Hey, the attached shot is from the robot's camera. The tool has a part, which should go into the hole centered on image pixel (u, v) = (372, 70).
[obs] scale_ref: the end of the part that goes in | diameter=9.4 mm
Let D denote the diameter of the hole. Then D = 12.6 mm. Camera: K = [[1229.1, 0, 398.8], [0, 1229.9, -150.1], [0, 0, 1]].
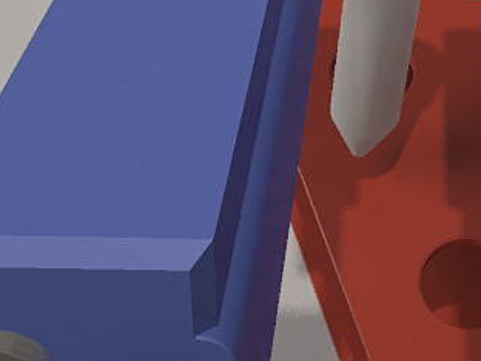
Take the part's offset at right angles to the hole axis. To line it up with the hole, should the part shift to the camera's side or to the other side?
the other side

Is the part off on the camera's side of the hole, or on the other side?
the camera's side

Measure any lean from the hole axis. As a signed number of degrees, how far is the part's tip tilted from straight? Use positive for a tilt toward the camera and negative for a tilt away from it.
+3°

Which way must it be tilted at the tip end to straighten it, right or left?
right

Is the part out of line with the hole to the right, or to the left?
left
